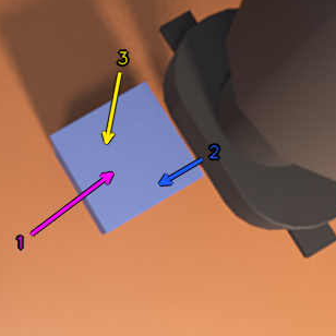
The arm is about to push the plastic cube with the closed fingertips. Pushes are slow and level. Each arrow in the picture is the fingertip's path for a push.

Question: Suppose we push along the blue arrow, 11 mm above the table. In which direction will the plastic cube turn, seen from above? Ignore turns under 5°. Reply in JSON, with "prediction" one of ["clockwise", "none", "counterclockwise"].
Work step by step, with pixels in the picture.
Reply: The push goes from [201, 160] to [161, 183].
In the picture, it goes mostly left.
The center of mass is at [121, 164]. Projected to the push's height, it's at [119, 169].
The push's line passes below the center of mass.
Pushing left, below the center of mass, turns it clockwise.
Answer: {"prediction": "clockwise"}
